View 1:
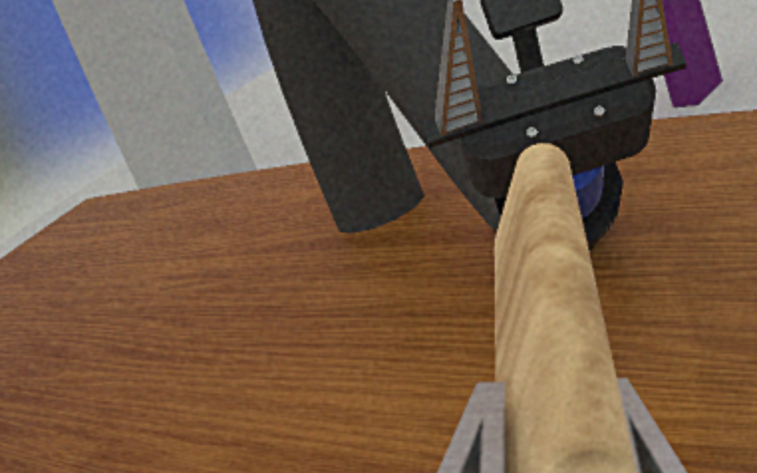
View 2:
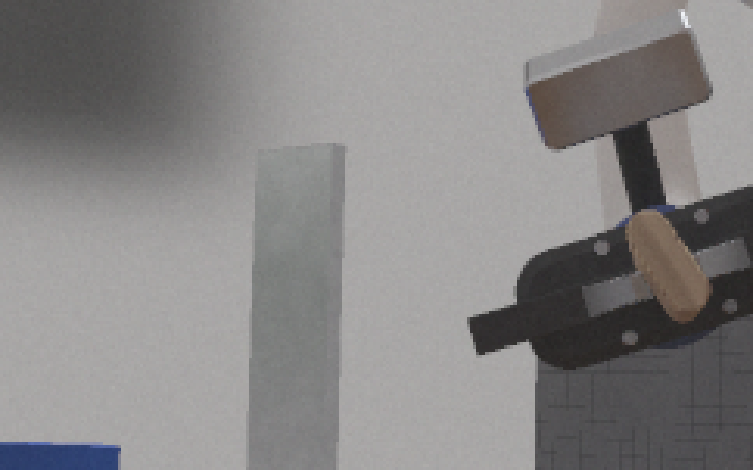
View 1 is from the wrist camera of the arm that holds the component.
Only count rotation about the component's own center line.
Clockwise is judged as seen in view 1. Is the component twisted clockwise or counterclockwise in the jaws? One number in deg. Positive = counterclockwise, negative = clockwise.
-17
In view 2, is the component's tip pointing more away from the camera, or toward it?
toward
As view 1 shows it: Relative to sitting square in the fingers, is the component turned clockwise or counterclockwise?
clockwise
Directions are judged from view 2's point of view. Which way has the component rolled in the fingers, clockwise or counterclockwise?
counterclockwise
